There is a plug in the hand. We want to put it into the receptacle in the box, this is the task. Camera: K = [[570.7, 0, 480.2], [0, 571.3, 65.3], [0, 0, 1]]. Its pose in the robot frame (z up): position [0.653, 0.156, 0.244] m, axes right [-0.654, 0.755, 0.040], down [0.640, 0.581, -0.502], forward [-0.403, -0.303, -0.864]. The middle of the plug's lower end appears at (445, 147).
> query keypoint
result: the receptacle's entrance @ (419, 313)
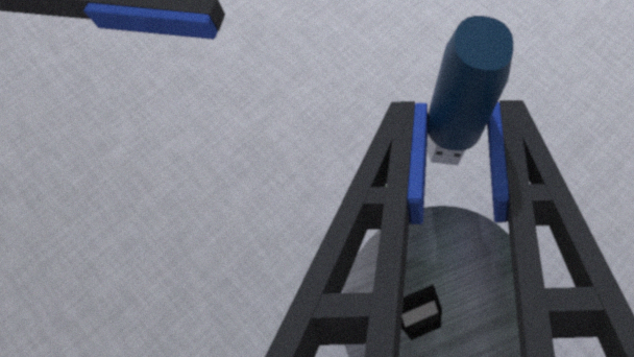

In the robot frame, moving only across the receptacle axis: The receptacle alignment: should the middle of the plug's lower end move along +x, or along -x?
+x

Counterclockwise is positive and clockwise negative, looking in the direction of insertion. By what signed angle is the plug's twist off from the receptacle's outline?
-25°

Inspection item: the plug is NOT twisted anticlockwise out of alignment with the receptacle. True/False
True

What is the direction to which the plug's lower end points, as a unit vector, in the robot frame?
[0.10, -0.11, -0.99]

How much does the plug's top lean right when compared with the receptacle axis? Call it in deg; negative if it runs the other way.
9

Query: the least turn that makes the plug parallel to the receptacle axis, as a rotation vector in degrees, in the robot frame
[6, 6, 0]

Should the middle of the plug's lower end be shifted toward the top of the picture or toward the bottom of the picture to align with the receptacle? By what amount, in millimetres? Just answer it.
down, 31 mm

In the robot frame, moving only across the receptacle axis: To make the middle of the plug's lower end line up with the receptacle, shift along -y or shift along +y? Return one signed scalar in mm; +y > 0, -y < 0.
18

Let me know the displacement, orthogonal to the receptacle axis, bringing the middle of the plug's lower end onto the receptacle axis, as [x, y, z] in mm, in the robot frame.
[26.2, 17.5, 0.0]
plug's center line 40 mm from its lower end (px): (483, 45)
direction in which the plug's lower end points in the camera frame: [-0.19, 0.50, 0.85]

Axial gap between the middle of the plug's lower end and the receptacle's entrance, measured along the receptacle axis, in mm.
Unclear when looking along the axis: roughly 0 to 5 mm. A side view would settle it.
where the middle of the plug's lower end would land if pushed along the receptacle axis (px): (445, 154)
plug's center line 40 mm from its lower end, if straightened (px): (442, 44)
